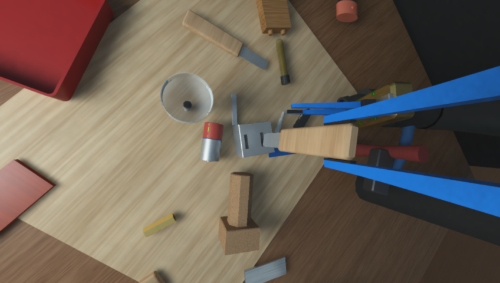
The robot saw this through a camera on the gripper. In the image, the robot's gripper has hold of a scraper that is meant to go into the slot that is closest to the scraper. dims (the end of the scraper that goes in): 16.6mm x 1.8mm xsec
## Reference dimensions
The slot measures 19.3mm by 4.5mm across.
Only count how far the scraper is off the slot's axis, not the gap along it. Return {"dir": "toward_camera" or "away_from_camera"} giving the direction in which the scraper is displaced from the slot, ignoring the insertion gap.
{"dir": "toward_camera"}
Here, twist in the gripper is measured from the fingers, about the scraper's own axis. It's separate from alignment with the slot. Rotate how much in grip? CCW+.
+8.2°
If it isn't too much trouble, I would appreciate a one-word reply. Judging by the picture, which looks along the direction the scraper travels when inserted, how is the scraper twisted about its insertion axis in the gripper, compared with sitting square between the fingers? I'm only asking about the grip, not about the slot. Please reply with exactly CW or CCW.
CW
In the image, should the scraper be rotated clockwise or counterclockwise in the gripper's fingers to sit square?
counterclockwise
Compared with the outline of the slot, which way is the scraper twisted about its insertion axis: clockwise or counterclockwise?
It's twisted clockwise.
